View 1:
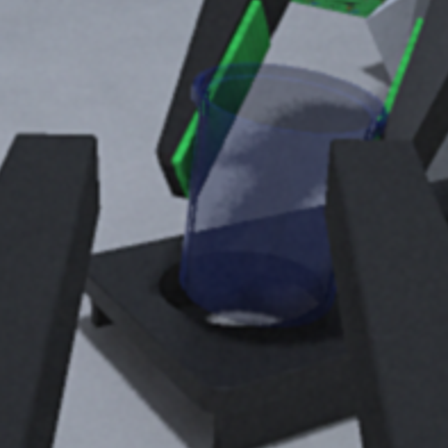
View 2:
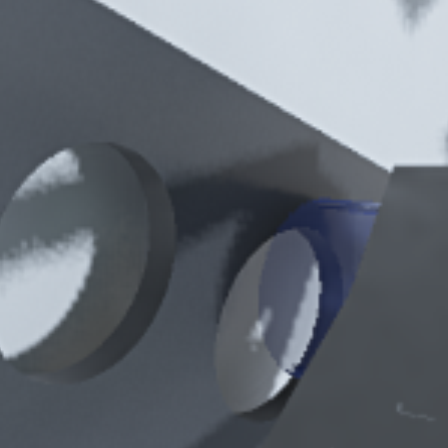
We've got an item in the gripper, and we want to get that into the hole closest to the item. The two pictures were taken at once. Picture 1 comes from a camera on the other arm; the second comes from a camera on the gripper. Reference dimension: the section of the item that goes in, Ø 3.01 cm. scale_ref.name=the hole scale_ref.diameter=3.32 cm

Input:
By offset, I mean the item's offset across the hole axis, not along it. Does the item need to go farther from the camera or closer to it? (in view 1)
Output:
Farther from the camera, by 7 mm.
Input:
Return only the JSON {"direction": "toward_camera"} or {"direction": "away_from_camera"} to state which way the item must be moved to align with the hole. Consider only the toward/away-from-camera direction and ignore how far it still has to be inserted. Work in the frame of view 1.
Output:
{"direction": "away_from_camera"}
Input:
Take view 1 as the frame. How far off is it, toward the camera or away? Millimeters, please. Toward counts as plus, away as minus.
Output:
+7 mm
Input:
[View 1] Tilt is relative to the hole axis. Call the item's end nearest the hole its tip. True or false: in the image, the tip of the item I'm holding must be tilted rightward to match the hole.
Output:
True
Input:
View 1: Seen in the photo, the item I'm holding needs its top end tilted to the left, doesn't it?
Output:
Yes
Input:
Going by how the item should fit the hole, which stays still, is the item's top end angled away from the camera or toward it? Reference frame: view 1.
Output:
The top end is angled 3 degrees toward the camera.
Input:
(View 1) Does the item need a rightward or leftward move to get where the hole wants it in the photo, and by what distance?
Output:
Leftward, 3 mm
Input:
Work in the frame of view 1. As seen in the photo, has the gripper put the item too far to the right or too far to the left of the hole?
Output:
It has put it too far to the right.
